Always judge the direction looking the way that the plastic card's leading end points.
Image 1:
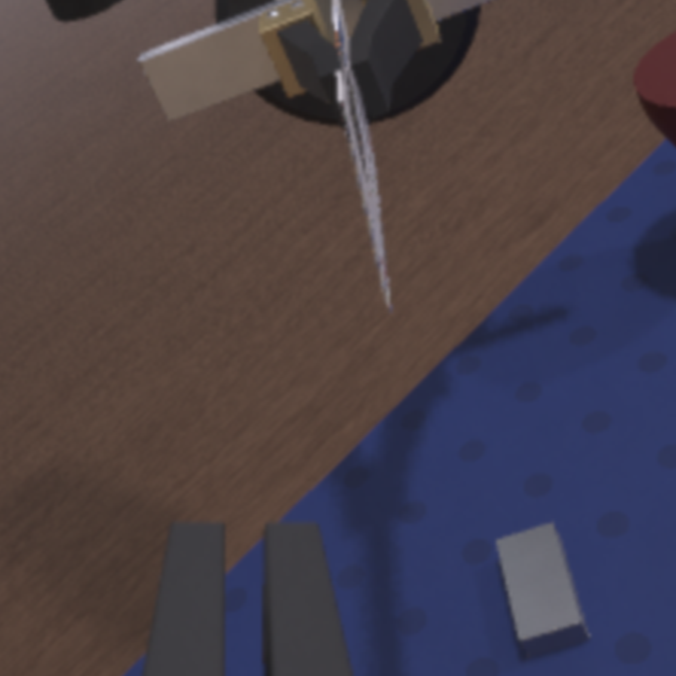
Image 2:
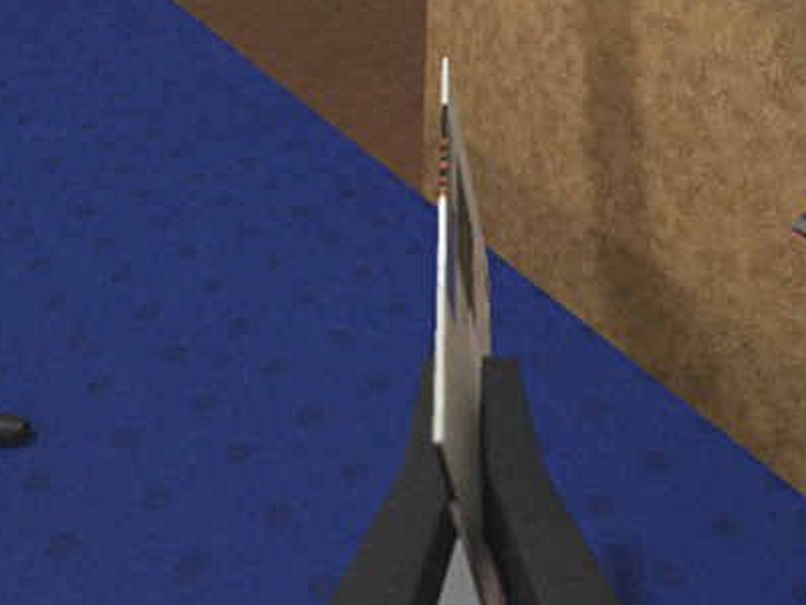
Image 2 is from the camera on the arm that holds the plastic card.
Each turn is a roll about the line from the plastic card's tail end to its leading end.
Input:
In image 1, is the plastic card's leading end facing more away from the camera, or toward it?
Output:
Toward

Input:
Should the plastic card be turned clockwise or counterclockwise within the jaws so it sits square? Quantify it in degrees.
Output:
Clockwise, 9.5 degrees

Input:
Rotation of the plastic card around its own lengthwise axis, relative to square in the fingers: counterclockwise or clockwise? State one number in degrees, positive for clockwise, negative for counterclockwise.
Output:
-9.5

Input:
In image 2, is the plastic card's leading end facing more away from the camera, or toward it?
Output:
Away
